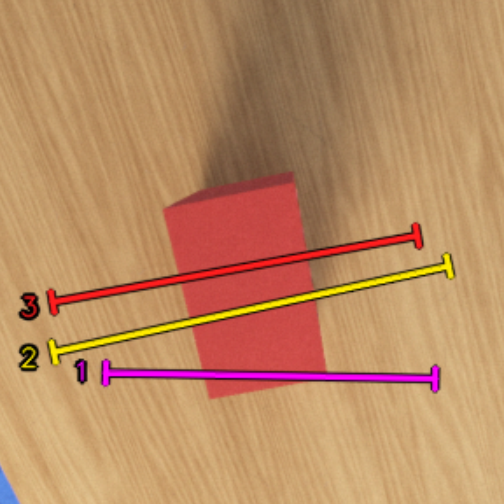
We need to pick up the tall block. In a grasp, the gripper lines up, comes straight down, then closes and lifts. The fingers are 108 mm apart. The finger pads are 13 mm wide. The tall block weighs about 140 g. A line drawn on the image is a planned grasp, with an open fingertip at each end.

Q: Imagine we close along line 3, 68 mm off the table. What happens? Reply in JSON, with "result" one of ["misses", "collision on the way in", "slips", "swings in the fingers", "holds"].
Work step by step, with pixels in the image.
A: Open fingertips: (52, 302) and (417, 235)
Way in: clear.
The fingers overlap it by 15 mm from their tips.
Width at the pads: 35 mm
Once gripped, the pads press on it head-on.
Weight: about 140 g
Center of mass: (256, 271), 6 mm horizontally from the middle of where it's gripped
The pads can hold that.
Answer: {"result": "holds"}
